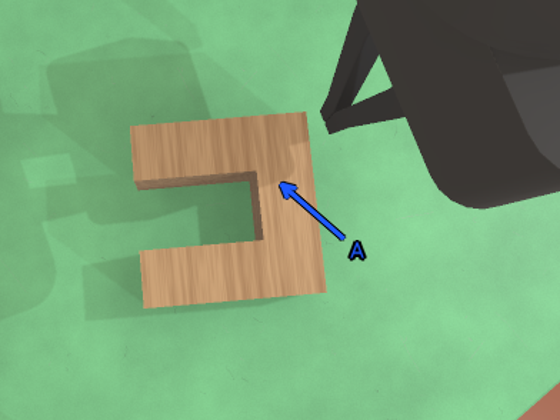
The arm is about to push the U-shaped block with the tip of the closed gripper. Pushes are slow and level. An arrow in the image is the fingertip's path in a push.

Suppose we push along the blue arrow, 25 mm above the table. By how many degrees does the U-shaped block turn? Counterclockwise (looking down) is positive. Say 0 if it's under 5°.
17
